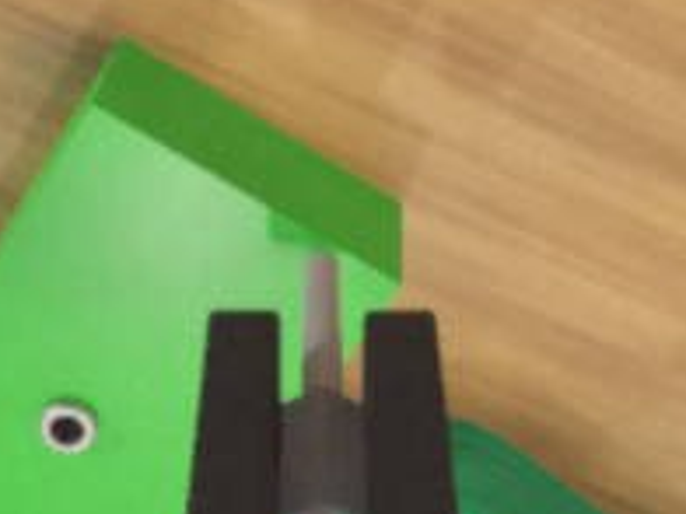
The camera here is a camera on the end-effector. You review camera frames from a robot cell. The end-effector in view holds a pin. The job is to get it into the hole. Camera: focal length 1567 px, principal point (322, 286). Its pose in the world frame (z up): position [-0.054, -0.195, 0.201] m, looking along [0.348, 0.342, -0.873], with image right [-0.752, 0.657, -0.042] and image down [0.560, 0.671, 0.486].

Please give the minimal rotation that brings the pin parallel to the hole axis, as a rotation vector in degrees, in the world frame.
[3, 0, 0]
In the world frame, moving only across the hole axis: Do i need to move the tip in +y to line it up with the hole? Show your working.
Move right ≈ -27.8 mm, along [-0.59, 0.81, 0.00]
Move away from the camera ≈ 33.7 mm, along [0.81, 0.59, 0.00]
y: -27.8 × 0.81 + 33.7 × 0.59 = -2.6 mm
=> No
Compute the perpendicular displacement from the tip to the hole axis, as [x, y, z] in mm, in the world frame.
[43.5, -2.8, 0.0]
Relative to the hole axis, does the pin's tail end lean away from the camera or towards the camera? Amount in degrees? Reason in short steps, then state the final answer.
If it were straight, the pin would be seen about 29° from end-on
It's seen about 31° from end-on
Its tail end leans 31 - 29 = 2° away from the camera, so its tip points towards the camera
=> Away, 2°
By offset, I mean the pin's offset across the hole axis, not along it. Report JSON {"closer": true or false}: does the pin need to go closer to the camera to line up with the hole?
{"closer": false}
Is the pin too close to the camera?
Yes.
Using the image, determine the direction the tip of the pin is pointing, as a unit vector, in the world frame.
[0.00, -0.06, -1.00]
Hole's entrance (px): (66, 430)
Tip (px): (322, 267)
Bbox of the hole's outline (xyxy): [48, 415, 85, 445]
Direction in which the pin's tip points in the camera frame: [0.00, -0.52, 0.85]
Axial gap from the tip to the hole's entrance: 1.2 mm
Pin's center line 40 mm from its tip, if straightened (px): (305, 451)
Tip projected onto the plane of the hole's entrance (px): (322, 263)
